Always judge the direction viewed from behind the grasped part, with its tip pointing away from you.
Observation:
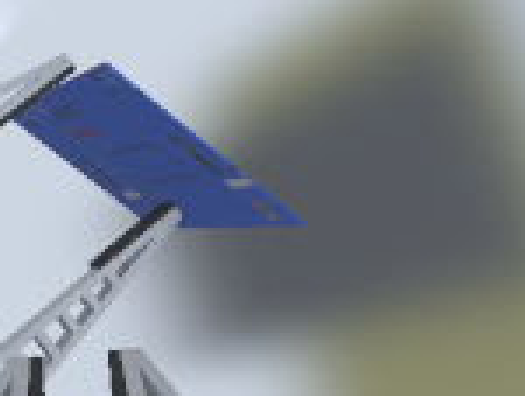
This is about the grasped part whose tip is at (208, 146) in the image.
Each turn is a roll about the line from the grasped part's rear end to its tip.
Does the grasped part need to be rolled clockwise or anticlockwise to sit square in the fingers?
anticlockwise

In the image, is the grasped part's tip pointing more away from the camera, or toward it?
toward

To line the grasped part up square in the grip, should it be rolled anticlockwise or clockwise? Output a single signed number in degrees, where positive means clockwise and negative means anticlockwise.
-17
